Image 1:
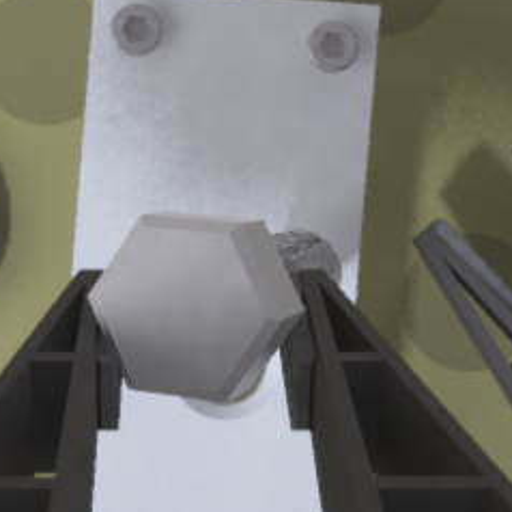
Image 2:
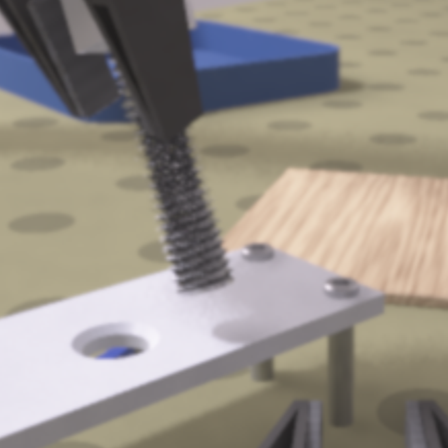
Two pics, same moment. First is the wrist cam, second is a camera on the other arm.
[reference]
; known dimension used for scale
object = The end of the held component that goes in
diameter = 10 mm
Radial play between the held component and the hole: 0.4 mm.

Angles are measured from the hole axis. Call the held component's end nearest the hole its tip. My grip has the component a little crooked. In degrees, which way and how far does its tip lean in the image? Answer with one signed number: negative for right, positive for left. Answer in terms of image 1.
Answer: -18°
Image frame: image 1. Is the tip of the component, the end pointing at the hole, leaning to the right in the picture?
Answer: Yes
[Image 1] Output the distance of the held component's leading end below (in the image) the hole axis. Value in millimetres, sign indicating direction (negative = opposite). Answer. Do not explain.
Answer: -11.9
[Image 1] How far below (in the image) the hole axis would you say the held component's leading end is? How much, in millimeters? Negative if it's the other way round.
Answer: -11.9
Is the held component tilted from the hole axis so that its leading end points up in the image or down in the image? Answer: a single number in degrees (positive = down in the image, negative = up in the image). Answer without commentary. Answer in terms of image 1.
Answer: 0
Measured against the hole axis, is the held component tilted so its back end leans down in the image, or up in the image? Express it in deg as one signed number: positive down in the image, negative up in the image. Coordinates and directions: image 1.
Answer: 0
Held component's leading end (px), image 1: (302, 271)
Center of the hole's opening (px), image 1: (225, 364)
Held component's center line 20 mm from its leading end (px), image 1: (259, 284)
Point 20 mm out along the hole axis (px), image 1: (232, 388)
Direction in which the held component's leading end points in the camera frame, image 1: [0.31, -0.03, 0.95]
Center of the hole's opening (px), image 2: (115, 340)
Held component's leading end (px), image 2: (206, 288)
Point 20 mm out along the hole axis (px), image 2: (100, 219)
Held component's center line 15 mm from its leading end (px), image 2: (180, 194)
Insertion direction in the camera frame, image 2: [-0.01, 0.89, 0.46]
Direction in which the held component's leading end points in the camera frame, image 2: [0.23, 0.94, 0.25]
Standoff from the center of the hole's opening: 7.8 mm
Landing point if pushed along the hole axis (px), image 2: (209, 332)
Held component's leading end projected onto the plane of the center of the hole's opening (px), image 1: (296, 267)
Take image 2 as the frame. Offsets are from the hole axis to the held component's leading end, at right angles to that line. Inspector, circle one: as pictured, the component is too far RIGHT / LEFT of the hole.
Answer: Right
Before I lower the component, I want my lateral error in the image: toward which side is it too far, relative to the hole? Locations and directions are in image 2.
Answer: The right.
